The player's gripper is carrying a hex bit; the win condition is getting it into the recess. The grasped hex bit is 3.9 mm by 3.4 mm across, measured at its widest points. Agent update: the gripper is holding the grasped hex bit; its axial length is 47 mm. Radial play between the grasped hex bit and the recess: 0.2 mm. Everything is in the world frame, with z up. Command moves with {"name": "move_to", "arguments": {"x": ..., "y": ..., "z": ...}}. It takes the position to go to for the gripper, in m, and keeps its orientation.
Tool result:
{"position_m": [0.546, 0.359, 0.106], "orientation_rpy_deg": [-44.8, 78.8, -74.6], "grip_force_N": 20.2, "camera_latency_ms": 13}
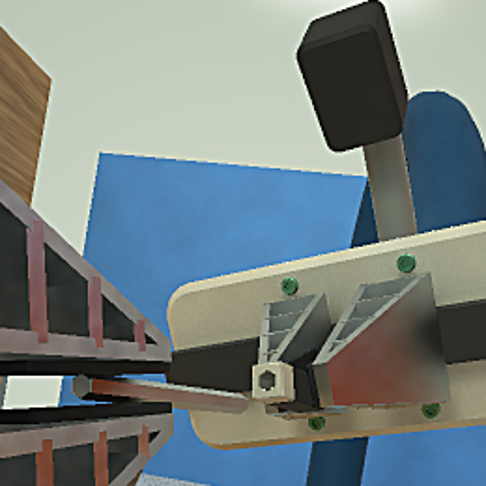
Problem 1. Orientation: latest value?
[-44.8, 78.8, -74.6]
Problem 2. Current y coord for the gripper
0.359
